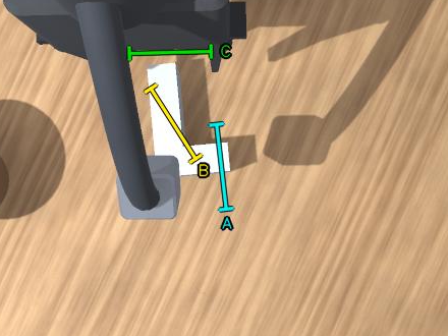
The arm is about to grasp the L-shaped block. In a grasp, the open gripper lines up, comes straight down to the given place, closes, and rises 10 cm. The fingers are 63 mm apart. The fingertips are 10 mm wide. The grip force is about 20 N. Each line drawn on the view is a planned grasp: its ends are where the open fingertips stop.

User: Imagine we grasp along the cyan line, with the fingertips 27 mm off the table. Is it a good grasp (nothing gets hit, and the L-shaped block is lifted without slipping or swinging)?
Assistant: Yes
